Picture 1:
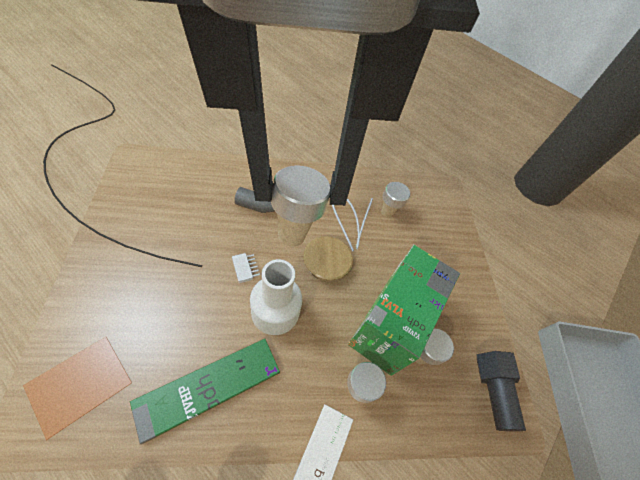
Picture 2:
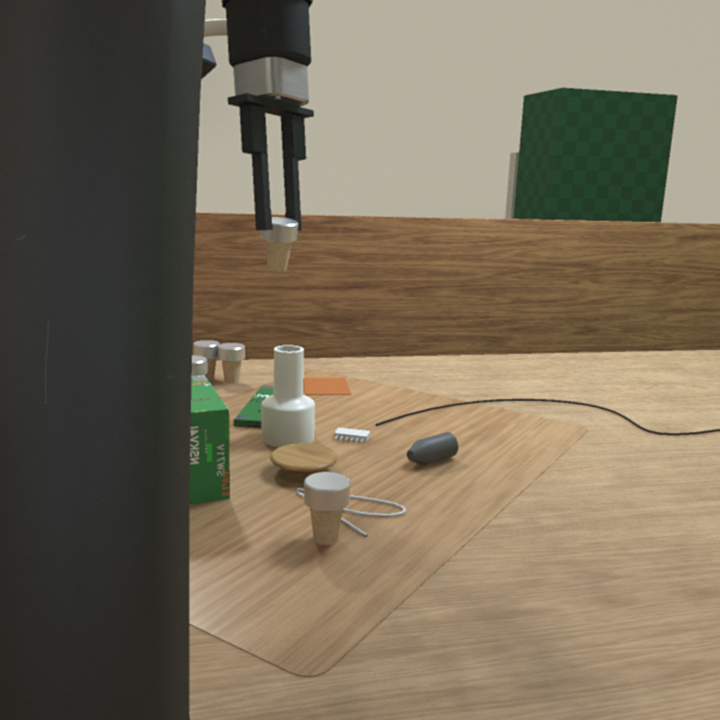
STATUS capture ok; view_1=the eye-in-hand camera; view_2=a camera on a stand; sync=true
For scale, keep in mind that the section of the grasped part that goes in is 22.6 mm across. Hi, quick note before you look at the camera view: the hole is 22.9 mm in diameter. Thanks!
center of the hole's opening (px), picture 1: x=278, y=273
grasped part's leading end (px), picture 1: x=291, y=236
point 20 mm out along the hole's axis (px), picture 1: x=279, y=262
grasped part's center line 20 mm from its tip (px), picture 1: x=296, y=214
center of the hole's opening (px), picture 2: x=288, y=348
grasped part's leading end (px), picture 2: x=276, y=269
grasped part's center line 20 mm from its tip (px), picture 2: x=278, y=247
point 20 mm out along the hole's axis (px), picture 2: x=289, y=327
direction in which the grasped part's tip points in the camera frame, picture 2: [-0.11, 0.92, 0.37]
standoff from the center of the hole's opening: 73.6 mm
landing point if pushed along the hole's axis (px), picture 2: x=276, y=348
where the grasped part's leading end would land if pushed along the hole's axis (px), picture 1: x=285, y=285
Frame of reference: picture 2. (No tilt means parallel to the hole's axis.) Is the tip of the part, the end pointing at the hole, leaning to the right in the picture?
No
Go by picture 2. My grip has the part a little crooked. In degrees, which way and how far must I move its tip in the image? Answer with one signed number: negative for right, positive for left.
-4°
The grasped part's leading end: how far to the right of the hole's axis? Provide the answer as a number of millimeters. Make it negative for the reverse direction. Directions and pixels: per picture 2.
-11.6
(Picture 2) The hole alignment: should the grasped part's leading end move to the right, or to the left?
right
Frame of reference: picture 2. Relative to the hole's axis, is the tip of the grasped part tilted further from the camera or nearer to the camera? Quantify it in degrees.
further, 8°
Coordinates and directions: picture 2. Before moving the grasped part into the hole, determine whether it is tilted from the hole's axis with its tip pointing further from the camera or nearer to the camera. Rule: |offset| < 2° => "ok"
further
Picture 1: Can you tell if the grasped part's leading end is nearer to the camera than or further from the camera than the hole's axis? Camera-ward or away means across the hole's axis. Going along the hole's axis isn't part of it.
nearer
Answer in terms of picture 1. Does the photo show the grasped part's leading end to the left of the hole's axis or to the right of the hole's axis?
right
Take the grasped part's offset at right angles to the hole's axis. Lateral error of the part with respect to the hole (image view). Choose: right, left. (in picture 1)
Right
